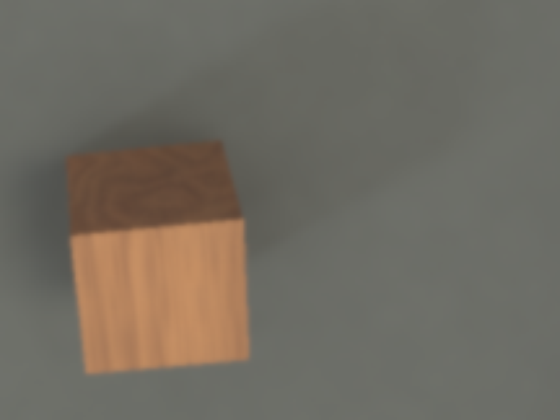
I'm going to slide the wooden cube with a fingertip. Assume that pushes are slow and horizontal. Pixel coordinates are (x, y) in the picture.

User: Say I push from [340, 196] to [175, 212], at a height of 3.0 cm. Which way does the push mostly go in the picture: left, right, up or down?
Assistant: left

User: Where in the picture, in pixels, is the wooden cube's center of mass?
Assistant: [155, 254]

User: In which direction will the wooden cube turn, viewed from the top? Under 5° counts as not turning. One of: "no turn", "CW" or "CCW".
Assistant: CCW
